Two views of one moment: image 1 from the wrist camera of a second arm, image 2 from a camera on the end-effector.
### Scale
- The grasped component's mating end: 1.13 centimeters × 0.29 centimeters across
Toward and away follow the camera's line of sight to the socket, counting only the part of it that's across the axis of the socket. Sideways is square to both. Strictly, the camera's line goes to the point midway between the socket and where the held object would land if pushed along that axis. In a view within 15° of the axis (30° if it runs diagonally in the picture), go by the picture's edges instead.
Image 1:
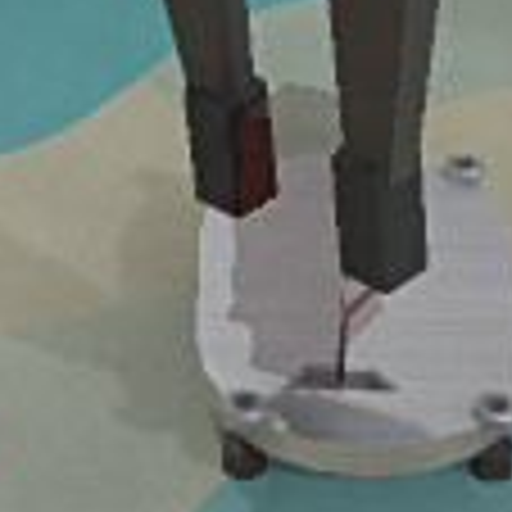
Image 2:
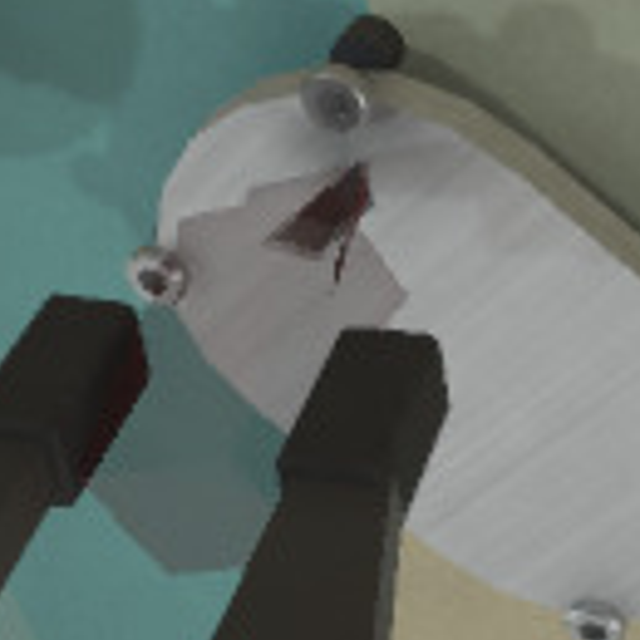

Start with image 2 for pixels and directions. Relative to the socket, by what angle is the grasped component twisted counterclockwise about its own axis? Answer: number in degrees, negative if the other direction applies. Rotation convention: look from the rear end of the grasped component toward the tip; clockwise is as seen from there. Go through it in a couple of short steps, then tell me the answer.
Across its tip, its midline runs from (310,173) to (328,199)
Matched to the socket, that would run from (304,176) to (334,196)
So it's rolled about 26° clockwise
Answer: -26
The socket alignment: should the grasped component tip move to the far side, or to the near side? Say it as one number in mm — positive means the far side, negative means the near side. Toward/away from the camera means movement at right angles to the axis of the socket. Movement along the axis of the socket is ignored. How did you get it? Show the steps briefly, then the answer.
Image 2: tip at (319,186), socket at (328,219)
Image 1: tip at (300,375), socket at (337,378)
Let g be the gap along the axis, d the offset away from image 2's camera, and s the offset to the right in image 2
s ≈ -1.9 mm
In image 2 it looks -1.7 mm out along the axis: 0.68 g + 0.73 d + 0.01 s = -1.7
In image 1 it looks -4.0 mm across the axis (right is positive): 0.97 d - 0.23 s = -4.0
Solving: g = 2.4 mm, d = -4.6 mm
Answer: 4.6
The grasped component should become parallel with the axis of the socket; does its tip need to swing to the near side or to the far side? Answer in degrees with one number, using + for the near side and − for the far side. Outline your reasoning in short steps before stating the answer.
Tip at (319,186)
30 mm back along its center line: (205,496)
If it were straight, that would be at (155,443)
The difference has a component of 22.4 px to the far side
At about 9.35 px/mm, that's 22.4 / 9.35 = 2.4 mm
Its rear end leans asin(2.4 / 30) = 5° that way, so its tip points to the near side
Answer: -5
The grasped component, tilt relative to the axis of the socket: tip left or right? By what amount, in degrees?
Left, 9°
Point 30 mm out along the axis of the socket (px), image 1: (344,154)
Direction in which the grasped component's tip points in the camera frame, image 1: [-0.04, 0.92, 0.39]
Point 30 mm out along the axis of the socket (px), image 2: (172,472)
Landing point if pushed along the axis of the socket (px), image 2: (331,168)
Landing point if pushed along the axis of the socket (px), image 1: (300,393)
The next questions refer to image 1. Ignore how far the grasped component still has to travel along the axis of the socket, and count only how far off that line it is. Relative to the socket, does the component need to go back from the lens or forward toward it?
Back from the lens, 2.9 mm.
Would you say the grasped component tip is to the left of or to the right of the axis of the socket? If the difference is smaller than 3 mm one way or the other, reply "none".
Left
